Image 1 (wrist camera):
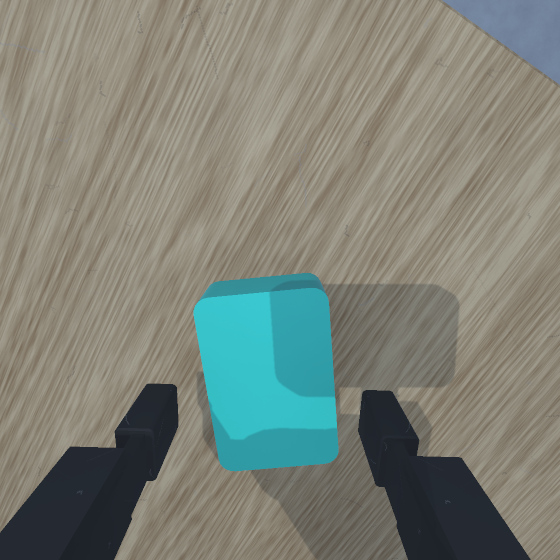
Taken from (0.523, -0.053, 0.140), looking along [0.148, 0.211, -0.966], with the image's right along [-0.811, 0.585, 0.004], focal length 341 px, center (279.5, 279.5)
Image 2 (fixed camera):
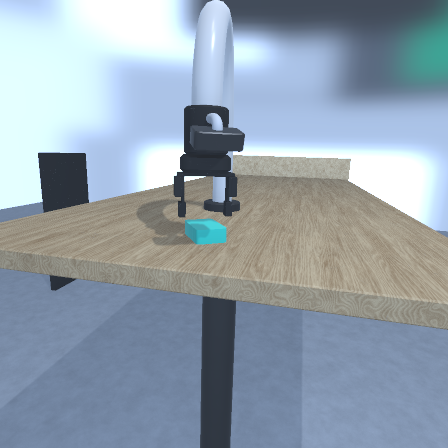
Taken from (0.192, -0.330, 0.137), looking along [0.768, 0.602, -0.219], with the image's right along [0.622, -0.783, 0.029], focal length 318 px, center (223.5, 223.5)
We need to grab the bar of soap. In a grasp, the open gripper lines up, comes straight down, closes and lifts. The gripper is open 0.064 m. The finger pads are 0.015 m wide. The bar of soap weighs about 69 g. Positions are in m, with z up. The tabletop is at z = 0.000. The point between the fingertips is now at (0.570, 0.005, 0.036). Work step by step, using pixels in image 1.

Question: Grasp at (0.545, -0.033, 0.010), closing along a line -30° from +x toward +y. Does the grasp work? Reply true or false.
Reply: Open fingertips: (182, 275) and (344, 259)
Their height above the table: 0.010 m
Way in: clear.
The fingers overlap it by 0.013 m from their tips.
They only catch its edge, so the first finger pushes it aside.
Answer: false
